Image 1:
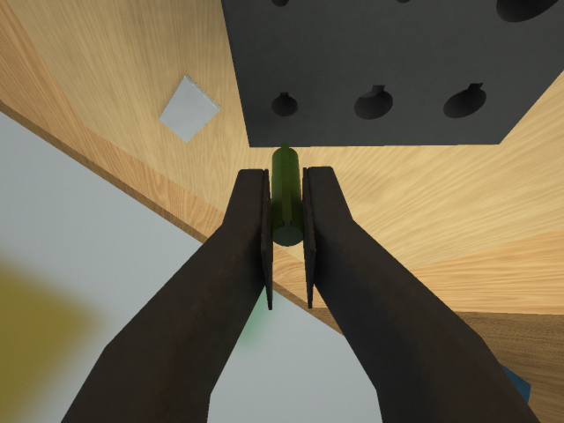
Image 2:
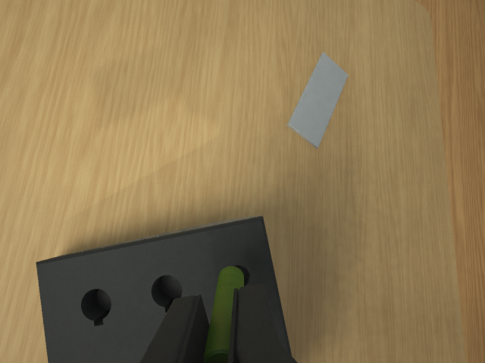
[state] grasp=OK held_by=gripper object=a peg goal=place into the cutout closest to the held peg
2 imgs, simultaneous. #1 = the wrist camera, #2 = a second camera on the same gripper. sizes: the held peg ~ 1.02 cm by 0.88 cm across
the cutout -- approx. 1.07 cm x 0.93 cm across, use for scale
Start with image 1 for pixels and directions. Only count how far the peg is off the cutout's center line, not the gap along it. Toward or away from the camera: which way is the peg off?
Away from the camera

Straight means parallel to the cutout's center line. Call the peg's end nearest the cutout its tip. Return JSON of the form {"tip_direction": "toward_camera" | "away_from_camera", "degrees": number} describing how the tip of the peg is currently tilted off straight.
{"tip_direction": "away_from_camera", "degrees": 18}

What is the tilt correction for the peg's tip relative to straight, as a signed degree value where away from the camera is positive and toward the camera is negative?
-18°

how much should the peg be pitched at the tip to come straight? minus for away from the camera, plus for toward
+18°
